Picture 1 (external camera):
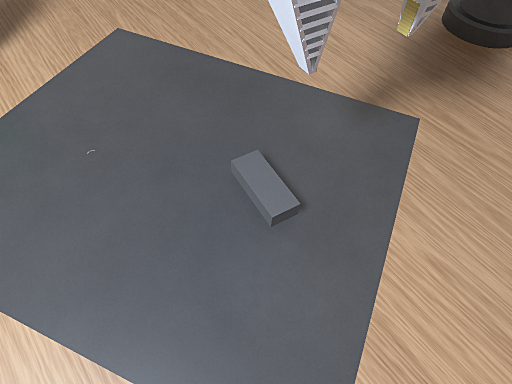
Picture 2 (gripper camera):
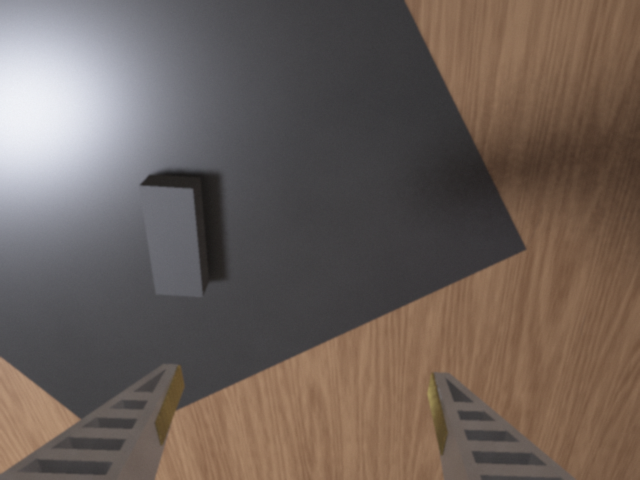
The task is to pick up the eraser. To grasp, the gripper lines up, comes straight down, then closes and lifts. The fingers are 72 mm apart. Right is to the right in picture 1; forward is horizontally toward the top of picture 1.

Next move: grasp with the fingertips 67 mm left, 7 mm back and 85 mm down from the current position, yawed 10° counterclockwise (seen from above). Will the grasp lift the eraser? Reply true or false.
false
